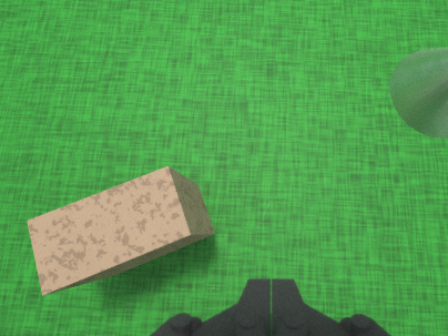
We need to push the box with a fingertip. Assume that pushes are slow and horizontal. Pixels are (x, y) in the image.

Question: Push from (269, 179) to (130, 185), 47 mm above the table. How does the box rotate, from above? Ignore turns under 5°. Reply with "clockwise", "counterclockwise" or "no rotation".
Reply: counterclockwise
